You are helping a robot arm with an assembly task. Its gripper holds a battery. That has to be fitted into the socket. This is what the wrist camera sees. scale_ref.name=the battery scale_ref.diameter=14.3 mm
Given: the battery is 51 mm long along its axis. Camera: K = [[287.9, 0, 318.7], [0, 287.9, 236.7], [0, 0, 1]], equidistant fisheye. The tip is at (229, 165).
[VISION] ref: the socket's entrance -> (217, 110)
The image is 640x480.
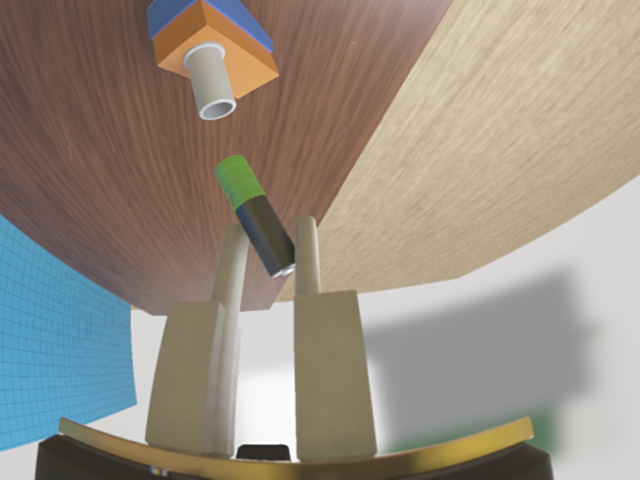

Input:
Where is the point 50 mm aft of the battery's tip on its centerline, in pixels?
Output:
(287, 269)
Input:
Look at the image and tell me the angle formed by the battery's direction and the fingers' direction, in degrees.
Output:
44.2°
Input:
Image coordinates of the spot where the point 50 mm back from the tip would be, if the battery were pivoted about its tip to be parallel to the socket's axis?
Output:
(267, 277)
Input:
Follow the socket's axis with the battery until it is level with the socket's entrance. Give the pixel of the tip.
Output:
(212, 105)
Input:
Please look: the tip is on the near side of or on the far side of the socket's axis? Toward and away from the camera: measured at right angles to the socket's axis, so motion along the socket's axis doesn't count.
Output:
Near side
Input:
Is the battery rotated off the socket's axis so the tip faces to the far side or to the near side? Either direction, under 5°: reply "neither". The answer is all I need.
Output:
Far side
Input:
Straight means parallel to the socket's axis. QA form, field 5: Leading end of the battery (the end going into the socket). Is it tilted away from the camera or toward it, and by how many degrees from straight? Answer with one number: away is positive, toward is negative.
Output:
11.7°
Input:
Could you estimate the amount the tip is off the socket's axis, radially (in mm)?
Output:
7.3 mm
